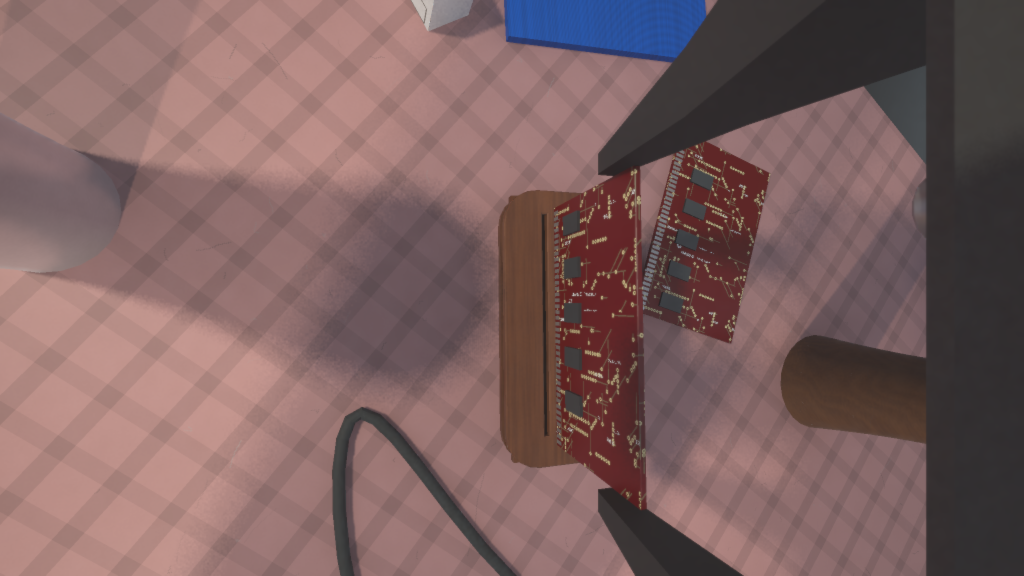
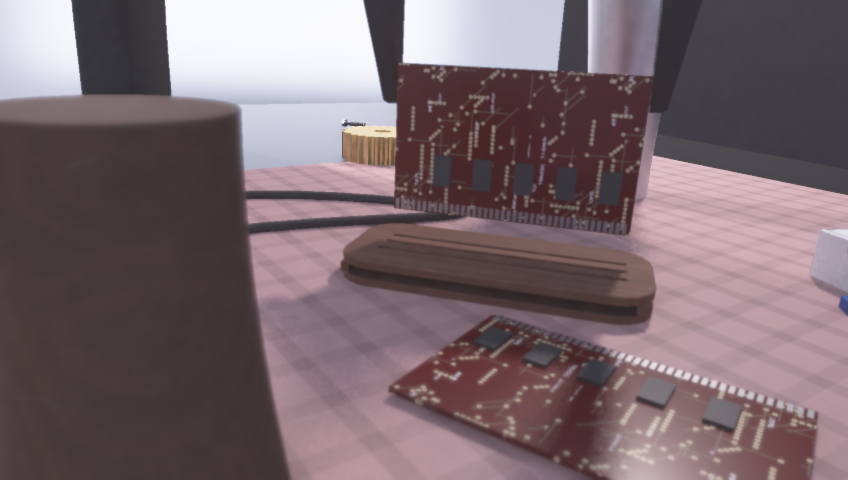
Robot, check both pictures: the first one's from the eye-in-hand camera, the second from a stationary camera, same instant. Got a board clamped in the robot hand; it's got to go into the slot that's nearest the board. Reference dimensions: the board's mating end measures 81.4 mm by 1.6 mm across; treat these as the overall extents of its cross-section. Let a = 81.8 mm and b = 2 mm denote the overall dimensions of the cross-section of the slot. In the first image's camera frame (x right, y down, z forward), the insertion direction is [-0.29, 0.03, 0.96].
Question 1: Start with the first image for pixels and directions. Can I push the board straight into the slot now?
Yes. It's lined up and straight, so push it straight in.

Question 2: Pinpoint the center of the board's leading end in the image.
(557, 325)

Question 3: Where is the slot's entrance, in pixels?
(546, 324)

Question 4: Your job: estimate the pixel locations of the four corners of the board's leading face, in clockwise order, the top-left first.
(553, 213), (557, 214), (560, 438), (556, 439)

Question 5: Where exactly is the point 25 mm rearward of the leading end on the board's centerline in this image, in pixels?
(590, 329)

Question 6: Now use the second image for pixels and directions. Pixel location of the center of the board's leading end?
(506, 221)

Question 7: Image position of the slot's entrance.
(503, 248)

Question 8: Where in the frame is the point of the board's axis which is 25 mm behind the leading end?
(512, 148)

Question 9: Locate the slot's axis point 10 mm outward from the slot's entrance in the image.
(506, 221)

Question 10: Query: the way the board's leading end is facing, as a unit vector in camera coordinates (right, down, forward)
[-0.04, 0.95, 0.31]

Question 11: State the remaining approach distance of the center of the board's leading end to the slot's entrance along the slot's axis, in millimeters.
10.2 mm

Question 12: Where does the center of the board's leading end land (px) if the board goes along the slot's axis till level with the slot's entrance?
(503, 248)

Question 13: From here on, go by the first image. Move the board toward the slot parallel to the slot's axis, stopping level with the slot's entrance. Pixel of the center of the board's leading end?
(546, 324)

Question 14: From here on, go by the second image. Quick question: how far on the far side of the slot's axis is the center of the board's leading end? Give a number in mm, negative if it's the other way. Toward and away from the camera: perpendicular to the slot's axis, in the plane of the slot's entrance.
-0.1
